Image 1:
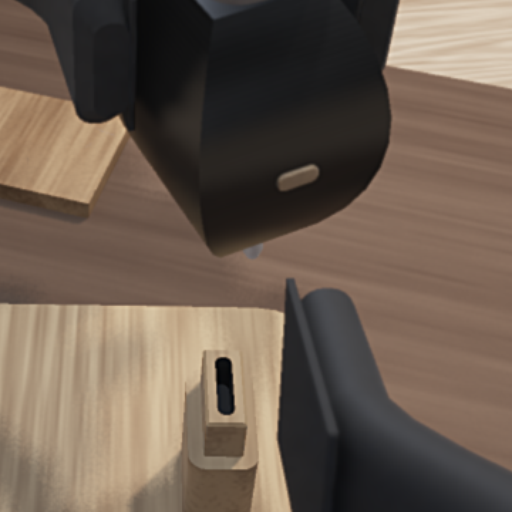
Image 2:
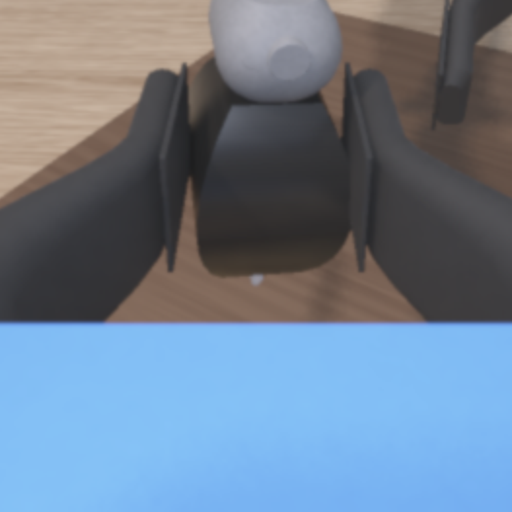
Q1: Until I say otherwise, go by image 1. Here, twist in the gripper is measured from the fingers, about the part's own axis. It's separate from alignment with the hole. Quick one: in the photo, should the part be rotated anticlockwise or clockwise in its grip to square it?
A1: It should be rotated clockwise in its grip.

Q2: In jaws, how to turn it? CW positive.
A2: +9°

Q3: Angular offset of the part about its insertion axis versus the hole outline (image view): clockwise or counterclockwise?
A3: counterclockwise

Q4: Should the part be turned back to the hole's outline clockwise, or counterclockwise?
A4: clockwise

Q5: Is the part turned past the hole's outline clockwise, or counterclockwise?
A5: counterclockwise

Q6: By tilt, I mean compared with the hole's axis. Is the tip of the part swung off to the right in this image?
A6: Yes.
